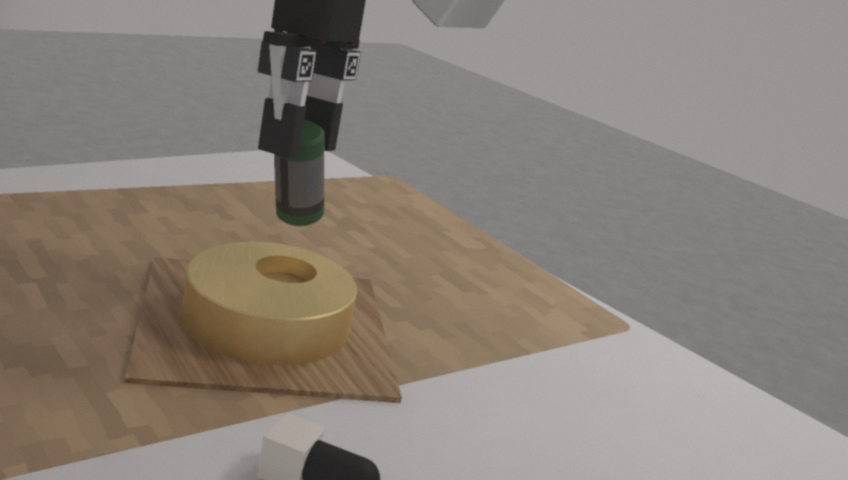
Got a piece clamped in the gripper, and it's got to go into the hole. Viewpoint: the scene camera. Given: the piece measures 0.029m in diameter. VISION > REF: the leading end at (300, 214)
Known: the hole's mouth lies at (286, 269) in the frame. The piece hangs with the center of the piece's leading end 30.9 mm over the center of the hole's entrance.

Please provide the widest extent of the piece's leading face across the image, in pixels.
41 px
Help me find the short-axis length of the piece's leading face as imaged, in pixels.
24 px
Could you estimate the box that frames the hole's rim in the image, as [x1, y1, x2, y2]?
[255, 255, 316, 283]
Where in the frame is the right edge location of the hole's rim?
(316, 273)
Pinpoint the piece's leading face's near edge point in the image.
(299, 226)
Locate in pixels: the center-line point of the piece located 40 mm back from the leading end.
(299, 157)
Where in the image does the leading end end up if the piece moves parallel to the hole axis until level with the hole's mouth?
(292, 259)
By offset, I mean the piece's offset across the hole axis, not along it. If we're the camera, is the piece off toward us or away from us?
away from us
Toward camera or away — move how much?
14.3 mm toward the camera.
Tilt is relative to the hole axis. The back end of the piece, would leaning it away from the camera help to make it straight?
Yes
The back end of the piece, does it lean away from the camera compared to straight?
No
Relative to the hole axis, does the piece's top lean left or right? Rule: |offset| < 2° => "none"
left
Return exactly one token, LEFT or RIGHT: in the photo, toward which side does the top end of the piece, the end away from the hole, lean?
LEFT
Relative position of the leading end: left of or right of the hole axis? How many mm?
right, 3.1 mm
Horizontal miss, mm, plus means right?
3.1 mm
